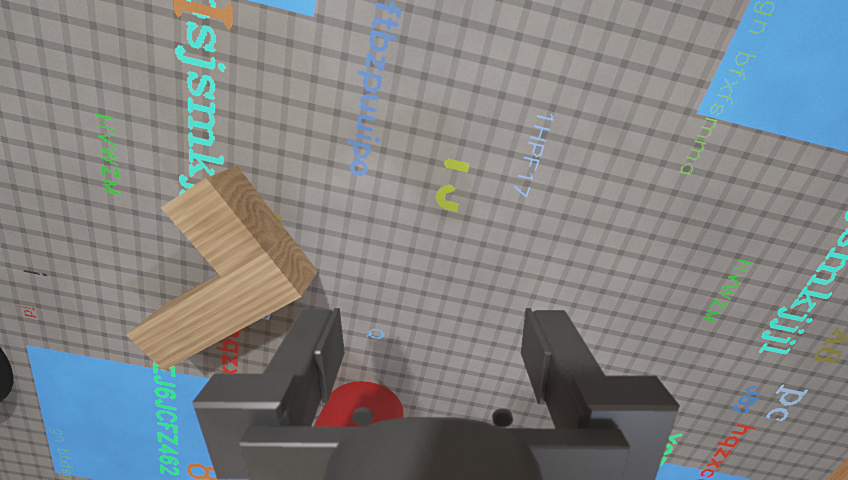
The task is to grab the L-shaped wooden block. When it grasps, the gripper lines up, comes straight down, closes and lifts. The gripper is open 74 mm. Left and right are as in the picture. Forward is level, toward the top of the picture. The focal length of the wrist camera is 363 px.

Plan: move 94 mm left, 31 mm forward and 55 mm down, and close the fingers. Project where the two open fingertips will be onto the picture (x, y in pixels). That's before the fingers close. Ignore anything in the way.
[182, 216] and [322, 215]

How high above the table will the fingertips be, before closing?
9 mm

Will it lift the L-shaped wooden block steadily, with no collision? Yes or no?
Yes
